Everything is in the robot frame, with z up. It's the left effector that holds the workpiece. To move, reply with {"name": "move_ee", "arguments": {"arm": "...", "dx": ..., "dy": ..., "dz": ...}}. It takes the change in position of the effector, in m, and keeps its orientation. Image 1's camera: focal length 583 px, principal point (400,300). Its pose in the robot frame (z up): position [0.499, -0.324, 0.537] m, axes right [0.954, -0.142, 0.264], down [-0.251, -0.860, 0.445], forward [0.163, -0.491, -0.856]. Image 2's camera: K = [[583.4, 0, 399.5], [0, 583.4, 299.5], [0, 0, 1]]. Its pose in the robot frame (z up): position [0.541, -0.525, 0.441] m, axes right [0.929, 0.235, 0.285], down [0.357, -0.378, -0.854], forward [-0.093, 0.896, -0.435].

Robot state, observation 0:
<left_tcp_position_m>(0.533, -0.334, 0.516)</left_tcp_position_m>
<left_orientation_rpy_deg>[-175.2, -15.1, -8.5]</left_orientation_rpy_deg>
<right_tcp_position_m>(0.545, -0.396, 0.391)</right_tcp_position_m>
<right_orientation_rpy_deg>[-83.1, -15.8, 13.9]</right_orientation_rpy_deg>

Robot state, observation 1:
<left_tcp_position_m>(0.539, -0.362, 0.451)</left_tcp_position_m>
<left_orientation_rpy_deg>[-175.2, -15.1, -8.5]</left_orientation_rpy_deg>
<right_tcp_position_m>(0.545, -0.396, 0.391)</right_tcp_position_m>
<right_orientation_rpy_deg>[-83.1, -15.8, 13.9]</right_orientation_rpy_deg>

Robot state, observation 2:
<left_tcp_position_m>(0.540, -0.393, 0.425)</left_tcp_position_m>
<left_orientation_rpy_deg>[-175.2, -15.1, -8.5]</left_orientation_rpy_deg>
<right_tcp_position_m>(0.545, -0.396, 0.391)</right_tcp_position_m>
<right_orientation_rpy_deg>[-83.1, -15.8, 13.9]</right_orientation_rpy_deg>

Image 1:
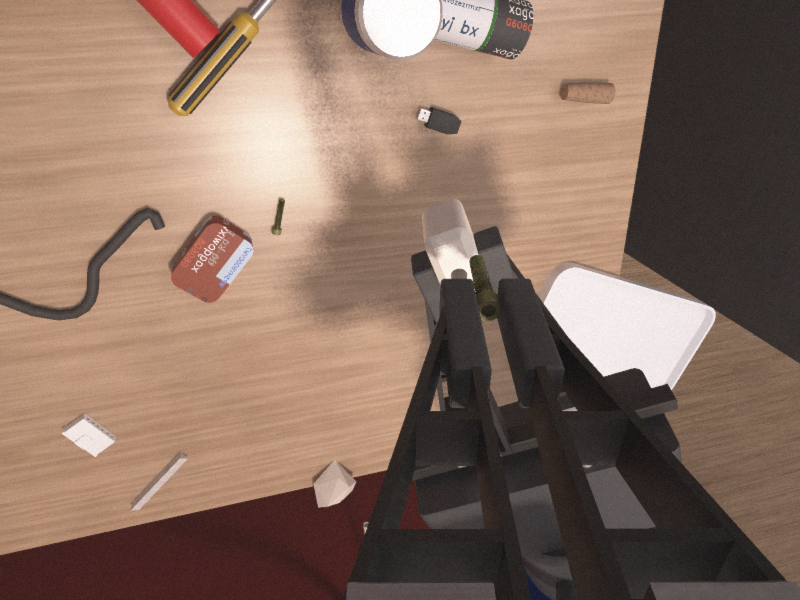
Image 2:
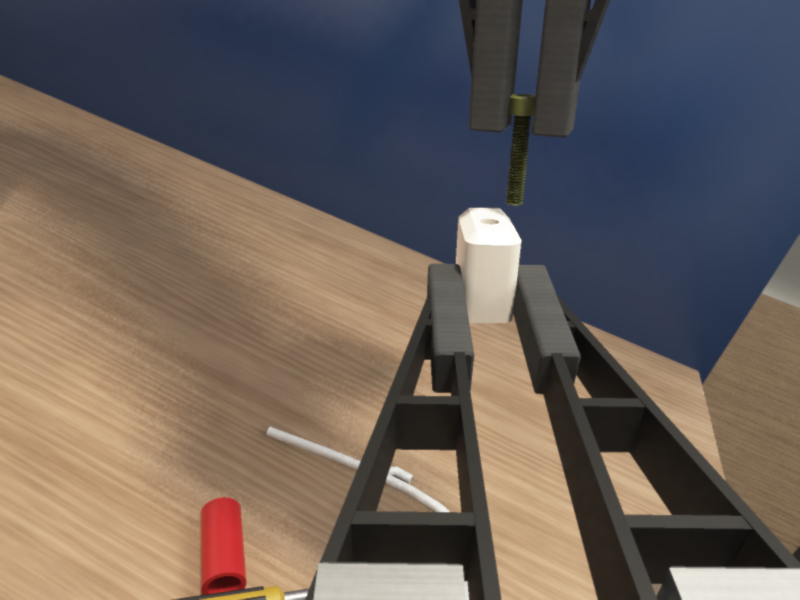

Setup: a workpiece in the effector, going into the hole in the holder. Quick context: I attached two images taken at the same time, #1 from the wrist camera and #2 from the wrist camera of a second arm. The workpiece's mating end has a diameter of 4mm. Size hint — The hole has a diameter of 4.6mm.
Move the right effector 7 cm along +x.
{"name": "move_ee", "arguments": {"arm": "right", "dx": 0.070, "dy": 0.000, "dz": 0.000}}

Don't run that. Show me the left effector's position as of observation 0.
(0.533, -0.334, 0.516)

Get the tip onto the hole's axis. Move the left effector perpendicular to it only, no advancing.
{"name": "move_ee", "arguments": {"arm": "left", "dx": -0.005, "dy": -0.006, "dz": -0.002}}

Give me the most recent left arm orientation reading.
[-175.2, -15.1, -8.5]
